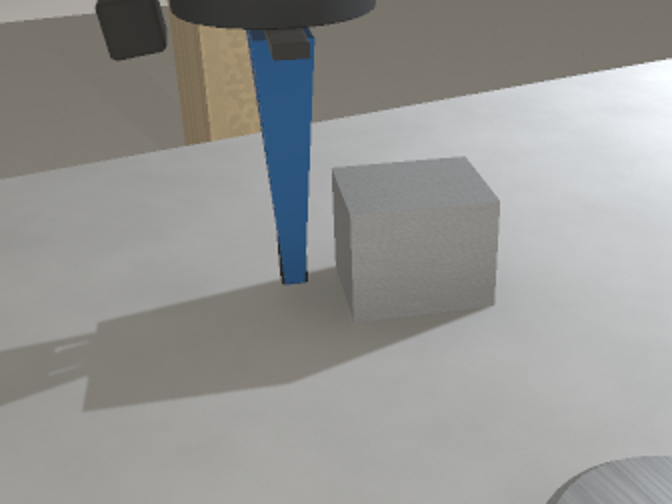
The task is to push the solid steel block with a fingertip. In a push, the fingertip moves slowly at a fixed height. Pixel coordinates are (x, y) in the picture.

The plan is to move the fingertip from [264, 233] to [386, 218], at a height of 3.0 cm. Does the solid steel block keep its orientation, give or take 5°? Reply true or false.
false
